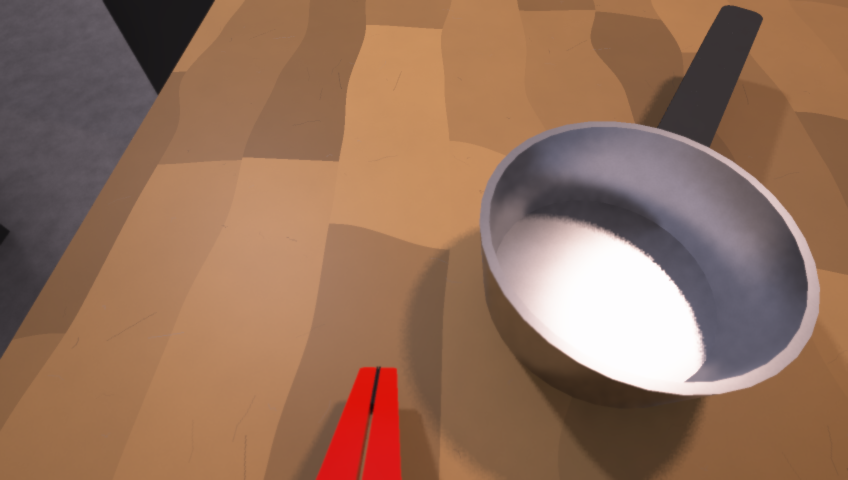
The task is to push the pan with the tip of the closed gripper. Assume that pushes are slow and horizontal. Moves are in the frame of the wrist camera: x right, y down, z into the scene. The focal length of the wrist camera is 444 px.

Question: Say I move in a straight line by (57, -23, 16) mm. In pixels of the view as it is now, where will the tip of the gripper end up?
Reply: (526, 300)

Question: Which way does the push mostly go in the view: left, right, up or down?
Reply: right

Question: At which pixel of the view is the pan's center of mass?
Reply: (623, 248)

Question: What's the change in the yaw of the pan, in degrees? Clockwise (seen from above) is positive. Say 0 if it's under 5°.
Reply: 0

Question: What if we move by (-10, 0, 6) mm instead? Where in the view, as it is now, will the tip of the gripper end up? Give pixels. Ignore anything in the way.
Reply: (355, 366)

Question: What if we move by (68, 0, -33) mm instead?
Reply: (606, 406)

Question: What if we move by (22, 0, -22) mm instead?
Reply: (443, 392)
